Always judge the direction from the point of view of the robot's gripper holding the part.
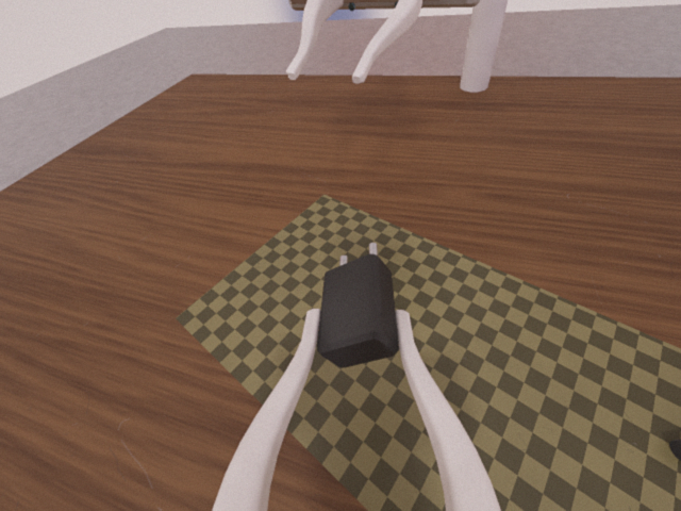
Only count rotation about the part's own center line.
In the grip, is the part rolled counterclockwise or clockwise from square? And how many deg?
Counterclockwise, 32 deg
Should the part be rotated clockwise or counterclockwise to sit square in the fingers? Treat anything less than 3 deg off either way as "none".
Clockwise
